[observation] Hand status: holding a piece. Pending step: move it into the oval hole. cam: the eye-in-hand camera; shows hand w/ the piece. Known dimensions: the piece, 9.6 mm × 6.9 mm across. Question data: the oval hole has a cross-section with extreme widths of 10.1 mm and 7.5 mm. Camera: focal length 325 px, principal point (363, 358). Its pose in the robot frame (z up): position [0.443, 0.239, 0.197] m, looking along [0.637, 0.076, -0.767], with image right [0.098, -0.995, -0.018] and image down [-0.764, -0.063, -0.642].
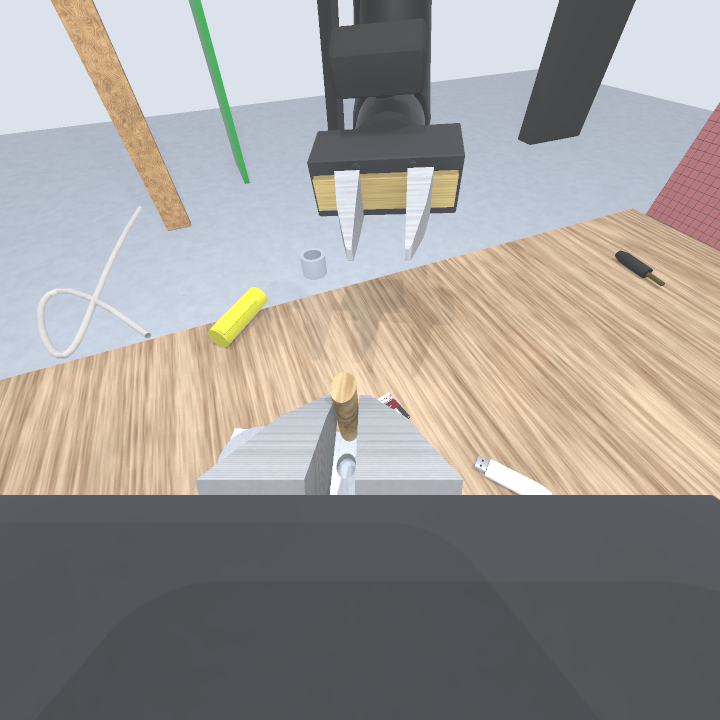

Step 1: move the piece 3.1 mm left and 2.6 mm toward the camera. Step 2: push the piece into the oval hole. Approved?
Not yet. Swing the piece's back end 2° right and 4° away from the camera, pivoting on its lower end. Then make that move, and slide it straight in.
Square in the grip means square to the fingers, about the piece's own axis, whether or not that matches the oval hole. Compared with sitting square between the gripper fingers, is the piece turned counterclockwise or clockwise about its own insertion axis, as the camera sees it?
Clockwise
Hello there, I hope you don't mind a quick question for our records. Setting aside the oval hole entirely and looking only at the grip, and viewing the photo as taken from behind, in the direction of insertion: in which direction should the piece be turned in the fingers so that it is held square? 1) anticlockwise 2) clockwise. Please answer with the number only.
1
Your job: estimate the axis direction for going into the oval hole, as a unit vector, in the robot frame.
[0.00, 0.00, -1.00]
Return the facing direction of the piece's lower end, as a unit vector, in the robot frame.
[0.07, -0.02, -1.00]
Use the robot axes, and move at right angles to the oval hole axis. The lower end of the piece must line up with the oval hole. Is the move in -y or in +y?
+y
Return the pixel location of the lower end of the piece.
(350, 427)
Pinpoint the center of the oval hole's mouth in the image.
(346, 465)
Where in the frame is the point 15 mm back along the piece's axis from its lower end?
(346, 406)
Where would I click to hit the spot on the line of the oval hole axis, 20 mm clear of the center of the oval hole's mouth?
(342, 442)
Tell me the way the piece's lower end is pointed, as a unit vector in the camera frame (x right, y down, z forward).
[0.04, 0.59, 0.81]
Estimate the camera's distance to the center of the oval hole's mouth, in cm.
13.2 cm
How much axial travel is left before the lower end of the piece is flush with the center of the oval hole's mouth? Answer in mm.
25.0 mm
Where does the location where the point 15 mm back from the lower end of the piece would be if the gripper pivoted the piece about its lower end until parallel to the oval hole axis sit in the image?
(348, 403)
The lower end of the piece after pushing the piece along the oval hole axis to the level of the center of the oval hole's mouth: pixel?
(353, 458)
